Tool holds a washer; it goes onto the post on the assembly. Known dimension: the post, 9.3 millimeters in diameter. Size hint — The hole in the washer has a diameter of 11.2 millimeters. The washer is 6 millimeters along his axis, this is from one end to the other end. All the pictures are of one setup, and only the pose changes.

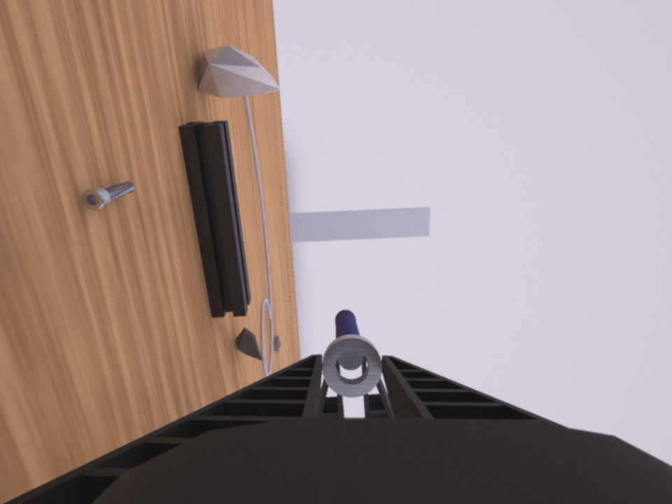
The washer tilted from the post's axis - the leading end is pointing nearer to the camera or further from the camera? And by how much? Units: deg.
0.0°
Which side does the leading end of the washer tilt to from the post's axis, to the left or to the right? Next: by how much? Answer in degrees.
0.0°
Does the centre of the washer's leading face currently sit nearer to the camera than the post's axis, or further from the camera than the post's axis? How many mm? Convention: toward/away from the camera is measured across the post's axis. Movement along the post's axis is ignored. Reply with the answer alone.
0.0 mm
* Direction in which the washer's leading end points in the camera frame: [0.00, -0.03, 1.00]

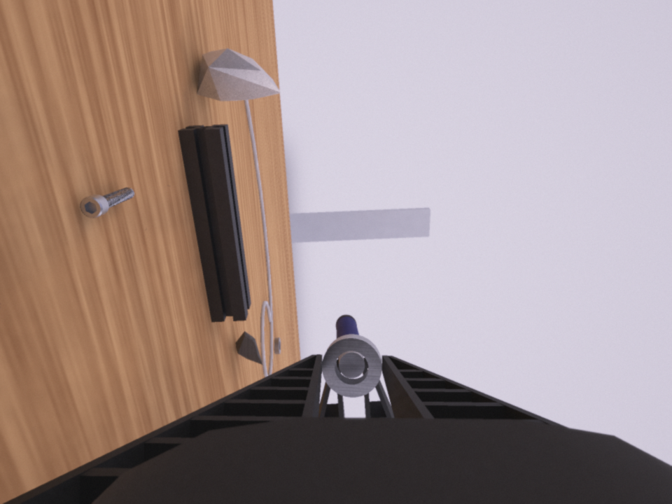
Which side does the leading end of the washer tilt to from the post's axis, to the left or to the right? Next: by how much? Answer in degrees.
Right, 6.1°
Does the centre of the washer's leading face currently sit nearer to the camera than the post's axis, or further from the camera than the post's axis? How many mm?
Nearer, 2.3 mm
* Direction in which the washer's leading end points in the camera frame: [0.10, -0.03, 0.99]

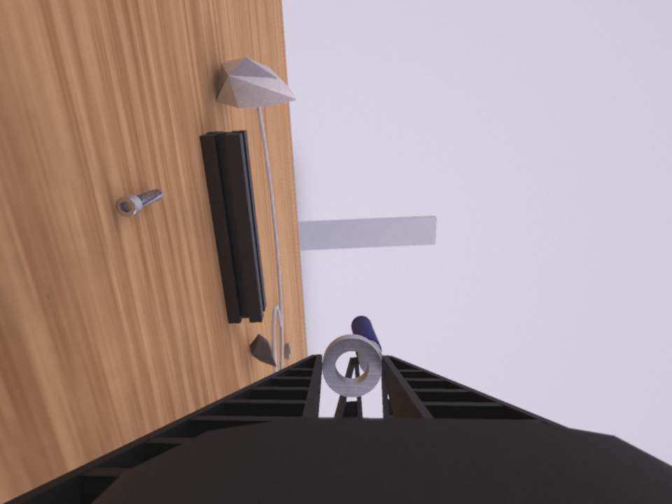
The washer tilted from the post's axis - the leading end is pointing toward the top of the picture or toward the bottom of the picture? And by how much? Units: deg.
Up, 2.9°
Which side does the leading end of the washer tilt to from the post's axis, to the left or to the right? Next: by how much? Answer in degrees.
Left, 0.2°
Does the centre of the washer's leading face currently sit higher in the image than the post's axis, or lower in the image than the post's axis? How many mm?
Higher, 2.1 mm
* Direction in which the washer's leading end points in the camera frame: [0.01, -0.05, 1.00]
